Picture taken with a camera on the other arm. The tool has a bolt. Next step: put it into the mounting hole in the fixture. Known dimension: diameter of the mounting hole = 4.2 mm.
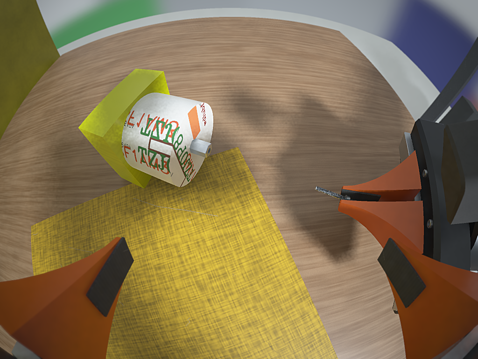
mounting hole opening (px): (209, 150)
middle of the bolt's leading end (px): (315, 187)
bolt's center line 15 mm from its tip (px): (335, 195)
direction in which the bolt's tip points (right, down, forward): [-0.93, -0.34, 0.13]
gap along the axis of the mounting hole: 74 mm
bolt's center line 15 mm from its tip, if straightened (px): (335, 195)
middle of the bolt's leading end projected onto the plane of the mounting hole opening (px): (209, 150)
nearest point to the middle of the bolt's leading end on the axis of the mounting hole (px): (315, 188)
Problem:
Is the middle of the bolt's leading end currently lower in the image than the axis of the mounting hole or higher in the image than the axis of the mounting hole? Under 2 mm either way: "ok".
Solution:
ok
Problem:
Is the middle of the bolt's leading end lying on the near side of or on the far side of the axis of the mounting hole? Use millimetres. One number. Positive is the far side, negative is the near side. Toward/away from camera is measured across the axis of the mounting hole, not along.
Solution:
0
